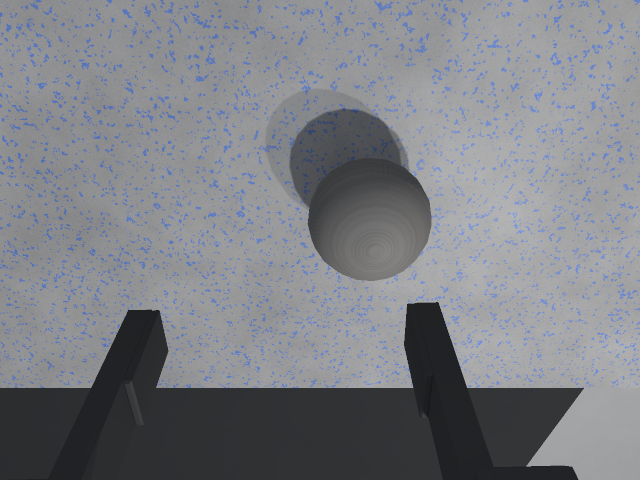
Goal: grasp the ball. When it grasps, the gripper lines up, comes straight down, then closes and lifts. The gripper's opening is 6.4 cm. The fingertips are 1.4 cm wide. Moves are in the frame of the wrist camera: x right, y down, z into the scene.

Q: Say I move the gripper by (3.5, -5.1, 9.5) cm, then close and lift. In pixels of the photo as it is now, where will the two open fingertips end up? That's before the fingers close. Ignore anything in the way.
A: (304, 179) and (448, 175)

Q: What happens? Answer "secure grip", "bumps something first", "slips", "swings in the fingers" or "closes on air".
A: closes on air

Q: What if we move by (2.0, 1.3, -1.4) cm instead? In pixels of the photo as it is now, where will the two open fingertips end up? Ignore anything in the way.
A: (230, 393) and (497, 386)

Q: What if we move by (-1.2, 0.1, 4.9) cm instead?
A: (171, 310) and (350, 305)
